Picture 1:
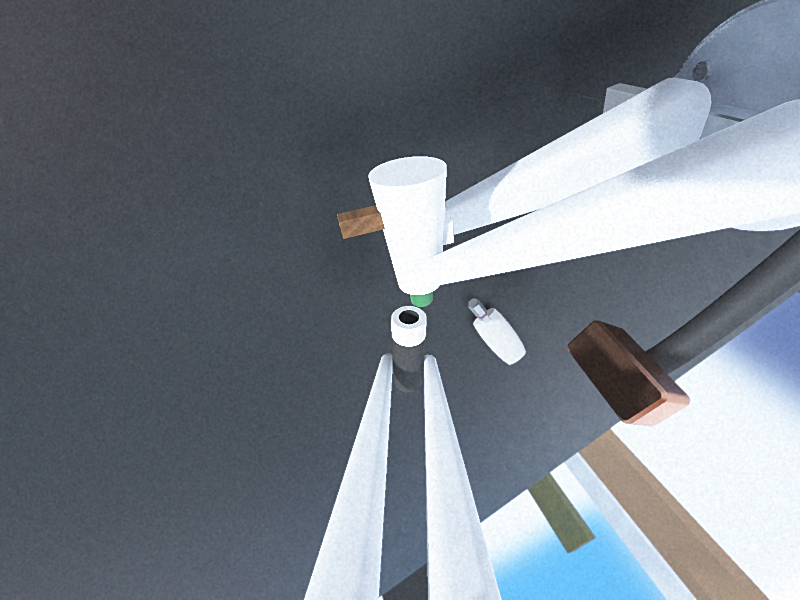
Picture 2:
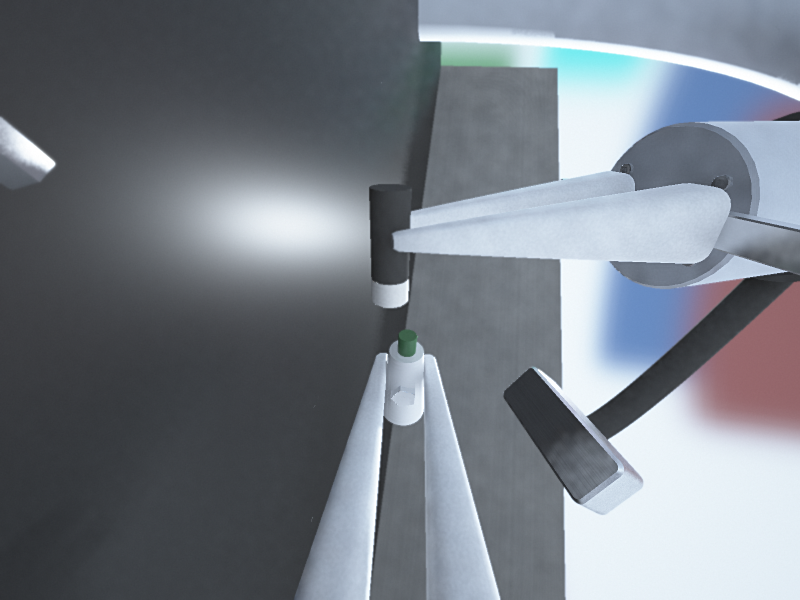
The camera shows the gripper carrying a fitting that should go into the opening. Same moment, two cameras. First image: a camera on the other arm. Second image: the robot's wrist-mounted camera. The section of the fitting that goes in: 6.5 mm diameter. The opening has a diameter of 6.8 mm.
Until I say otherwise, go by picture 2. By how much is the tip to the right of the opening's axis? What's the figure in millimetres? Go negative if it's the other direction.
6.2
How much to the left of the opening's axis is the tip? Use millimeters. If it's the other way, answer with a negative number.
-6.2
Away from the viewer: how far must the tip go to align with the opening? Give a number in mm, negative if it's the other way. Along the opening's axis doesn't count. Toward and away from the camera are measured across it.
2.4
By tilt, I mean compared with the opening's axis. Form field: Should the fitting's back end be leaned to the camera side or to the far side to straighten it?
The back end should be leaned 7° to the camera side.
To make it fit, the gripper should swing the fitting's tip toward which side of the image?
Left
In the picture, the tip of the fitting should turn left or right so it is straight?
left
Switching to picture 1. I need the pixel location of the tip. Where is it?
(421, 299)
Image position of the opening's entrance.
(408, 316)
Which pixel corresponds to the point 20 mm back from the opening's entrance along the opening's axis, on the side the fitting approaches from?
(409, 267)
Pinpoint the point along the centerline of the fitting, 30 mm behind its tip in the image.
(411, 204)
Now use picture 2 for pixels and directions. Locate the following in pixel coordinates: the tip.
(407, 335)
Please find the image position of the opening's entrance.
(389, 299)
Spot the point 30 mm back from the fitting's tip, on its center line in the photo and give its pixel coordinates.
(403, 393)
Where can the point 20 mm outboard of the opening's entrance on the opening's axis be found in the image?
(389, 349)
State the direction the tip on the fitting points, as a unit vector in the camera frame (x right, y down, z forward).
[0.04, -0.82, -0.57]
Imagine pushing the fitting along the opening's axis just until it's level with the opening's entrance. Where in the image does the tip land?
(408, 303)
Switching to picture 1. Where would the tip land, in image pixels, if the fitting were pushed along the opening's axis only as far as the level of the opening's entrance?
(420, 328)
